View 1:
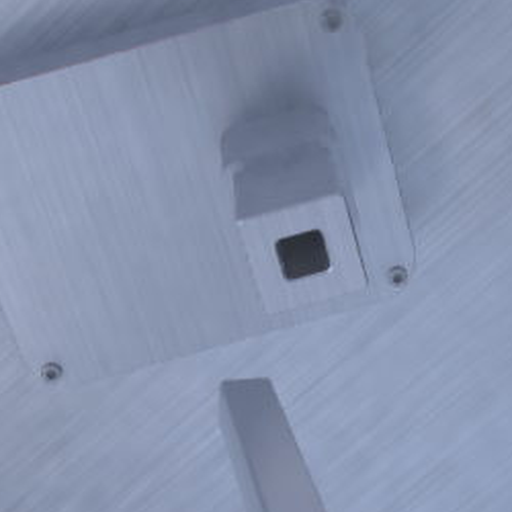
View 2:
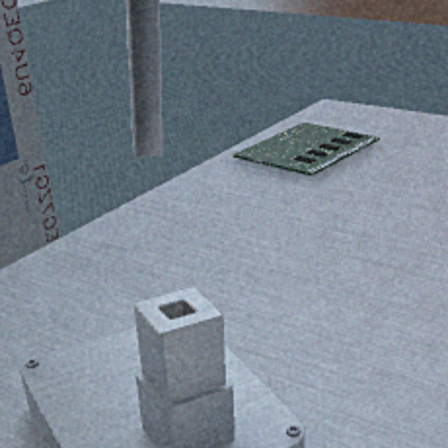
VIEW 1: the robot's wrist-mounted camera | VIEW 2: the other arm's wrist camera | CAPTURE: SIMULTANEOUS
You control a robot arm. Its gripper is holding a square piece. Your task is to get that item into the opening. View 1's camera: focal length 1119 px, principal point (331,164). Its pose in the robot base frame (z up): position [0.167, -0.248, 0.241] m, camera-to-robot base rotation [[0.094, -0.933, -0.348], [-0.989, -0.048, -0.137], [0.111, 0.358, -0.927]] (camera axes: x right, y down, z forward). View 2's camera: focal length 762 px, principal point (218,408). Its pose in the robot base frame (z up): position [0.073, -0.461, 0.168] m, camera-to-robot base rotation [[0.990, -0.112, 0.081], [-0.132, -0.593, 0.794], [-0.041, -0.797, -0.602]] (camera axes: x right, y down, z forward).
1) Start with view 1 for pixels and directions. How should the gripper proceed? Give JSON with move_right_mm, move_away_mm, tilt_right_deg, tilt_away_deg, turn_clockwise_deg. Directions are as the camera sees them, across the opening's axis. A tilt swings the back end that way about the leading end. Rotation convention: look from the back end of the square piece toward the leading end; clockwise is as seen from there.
{"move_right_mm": 12.5, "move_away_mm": -1.4, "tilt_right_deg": -9, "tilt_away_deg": 2, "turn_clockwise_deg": -18}
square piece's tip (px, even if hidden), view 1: (244,400)
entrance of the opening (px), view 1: (303,256)
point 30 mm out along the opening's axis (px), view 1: (320,340)
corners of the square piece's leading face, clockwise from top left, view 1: (222,381), (267,378), (265,418), (220,422)
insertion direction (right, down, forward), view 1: [-0.11, -0.36, 0.93]
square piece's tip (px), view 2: (147,151)
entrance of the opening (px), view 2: (177,308)
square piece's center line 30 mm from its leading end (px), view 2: (143,30)
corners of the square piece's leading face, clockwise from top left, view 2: (134,145), (159,144), (161,156), (136,157)
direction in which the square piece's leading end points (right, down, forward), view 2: [-0.03, 0.71, 0.70]
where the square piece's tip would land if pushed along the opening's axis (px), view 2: (161,290)
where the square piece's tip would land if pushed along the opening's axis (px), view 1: (235,273)
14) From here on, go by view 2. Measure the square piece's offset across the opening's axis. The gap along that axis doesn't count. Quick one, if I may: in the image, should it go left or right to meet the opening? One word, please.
right
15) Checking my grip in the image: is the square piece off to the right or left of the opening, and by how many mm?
Left, 4 mm
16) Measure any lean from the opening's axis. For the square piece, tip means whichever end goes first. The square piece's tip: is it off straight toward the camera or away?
Away, by 8.1°.
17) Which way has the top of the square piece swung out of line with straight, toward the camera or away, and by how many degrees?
Toward the camera, 8.1°
